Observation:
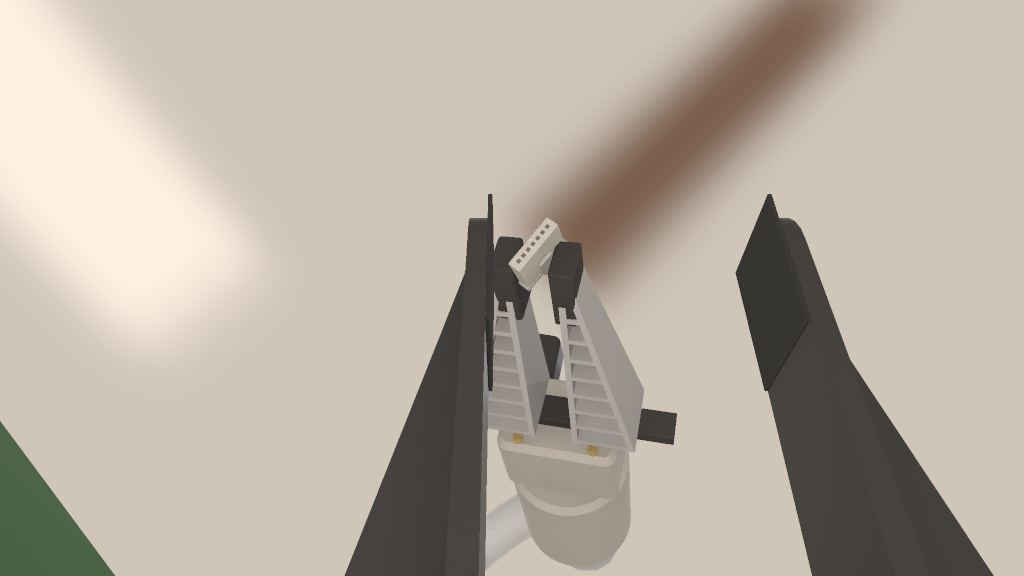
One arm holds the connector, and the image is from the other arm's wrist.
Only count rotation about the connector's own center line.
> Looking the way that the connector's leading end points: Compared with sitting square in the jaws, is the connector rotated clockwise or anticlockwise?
Anticlockwise
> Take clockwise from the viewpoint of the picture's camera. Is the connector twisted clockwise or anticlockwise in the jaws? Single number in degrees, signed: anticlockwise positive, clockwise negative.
-30
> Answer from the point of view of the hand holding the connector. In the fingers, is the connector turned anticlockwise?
Yes
